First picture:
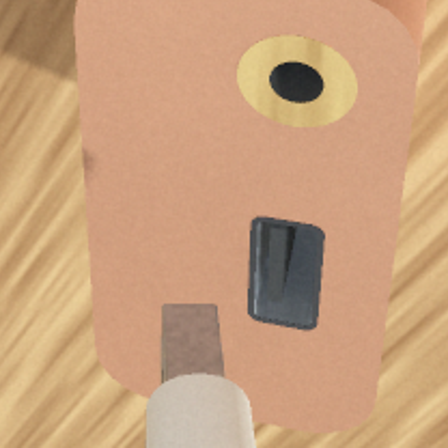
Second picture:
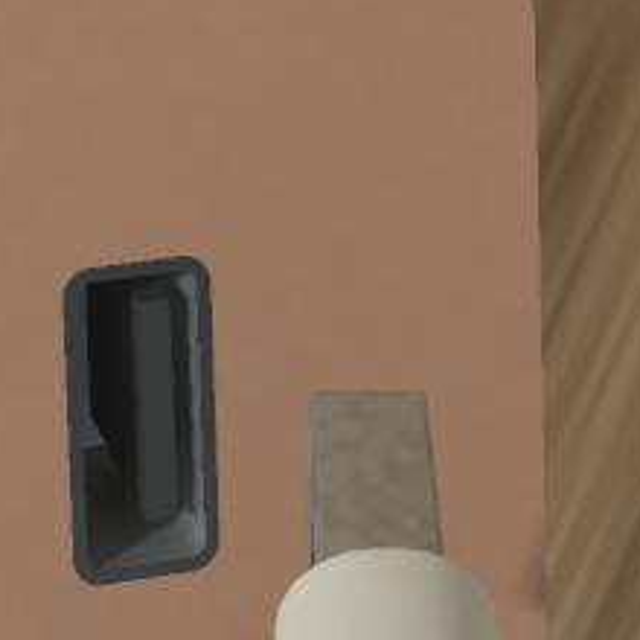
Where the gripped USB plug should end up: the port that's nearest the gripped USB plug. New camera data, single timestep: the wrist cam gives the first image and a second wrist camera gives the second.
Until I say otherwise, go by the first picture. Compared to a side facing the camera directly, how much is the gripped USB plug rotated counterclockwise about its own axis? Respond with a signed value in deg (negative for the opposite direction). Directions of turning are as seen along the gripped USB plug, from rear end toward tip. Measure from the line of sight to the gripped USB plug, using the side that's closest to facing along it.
-4.7
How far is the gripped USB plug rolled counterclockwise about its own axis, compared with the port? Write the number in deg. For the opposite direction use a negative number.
0.0
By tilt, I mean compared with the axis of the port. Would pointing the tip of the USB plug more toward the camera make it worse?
No
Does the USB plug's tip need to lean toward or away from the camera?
It needs to lean toward the camera.
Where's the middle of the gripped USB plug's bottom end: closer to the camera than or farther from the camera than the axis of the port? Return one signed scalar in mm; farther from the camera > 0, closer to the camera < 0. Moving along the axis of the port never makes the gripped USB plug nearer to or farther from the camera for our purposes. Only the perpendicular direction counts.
0.7
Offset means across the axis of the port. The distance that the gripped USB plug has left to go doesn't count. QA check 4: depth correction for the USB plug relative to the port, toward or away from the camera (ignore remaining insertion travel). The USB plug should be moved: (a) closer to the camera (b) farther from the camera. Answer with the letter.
a
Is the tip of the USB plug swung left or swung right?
It's swung left.
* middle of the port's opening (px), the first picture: (284, 274)
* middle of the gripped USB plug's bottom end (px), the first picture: (187, 363)
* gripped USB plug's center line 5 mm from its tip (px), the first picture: (191, 404)
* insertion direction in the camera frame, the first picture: [0.25, -0.57, 0.78]
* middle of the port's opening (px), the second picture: (141, 420)
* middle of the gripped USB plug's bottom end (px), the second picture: (364, 513)
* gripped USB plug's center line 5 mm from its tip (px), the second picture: (371, 604)
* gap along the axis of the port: 10.9 mm
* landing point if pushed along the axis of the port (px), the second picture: (286, 401)
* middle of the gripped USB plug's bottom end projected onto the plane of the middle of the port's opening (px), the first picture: (214, 261)
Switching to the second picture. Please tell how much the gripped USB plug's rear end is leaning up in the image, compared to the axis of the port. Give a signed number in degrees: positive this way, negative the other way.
-15.1
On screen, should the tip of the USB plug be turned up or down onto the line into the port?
down
